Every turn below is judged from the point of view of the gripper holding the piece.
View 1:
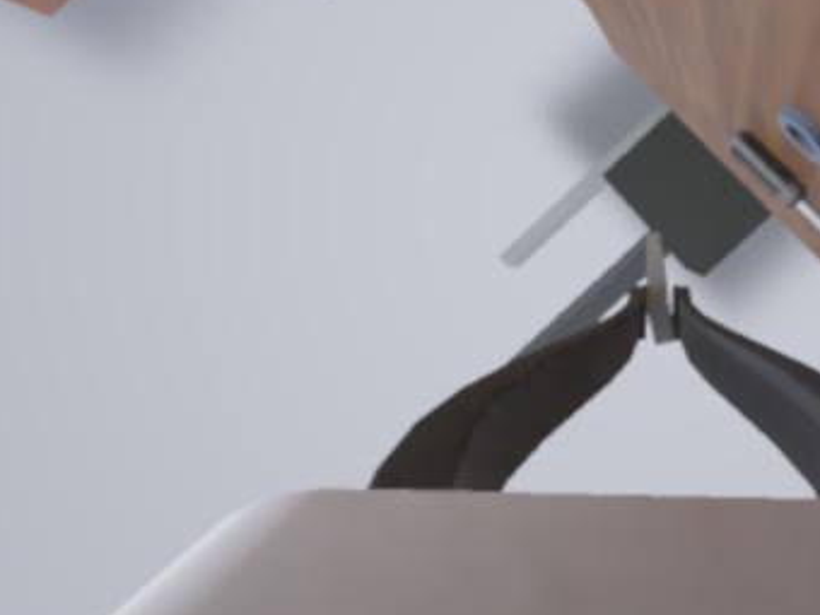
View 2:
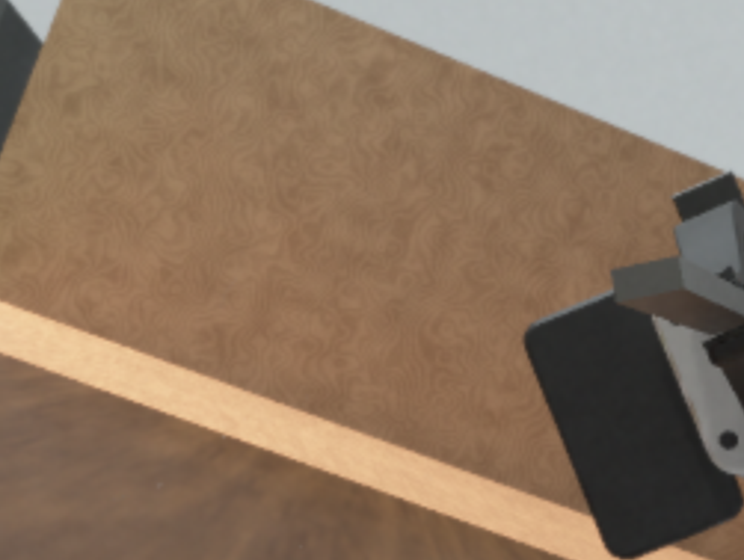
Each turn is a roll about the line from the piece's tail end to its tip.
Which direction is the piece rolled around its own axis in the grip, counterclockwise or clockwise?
counterclockwise
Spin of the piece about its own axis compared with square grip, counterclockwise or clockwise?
counterclockwise
